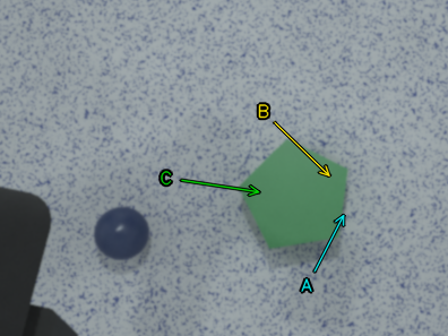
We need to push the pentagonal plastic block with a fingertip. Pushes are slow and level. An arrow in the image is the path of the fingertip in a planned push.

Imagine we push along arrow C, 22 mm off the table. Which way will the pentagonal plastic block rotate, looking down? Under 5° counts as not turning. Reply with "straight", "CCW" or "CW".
straight

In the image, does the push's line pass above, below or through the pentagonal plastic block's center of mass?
Through it

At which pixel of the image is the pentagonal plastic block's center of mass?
(296, 197)

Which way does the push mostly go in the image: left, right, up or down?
right
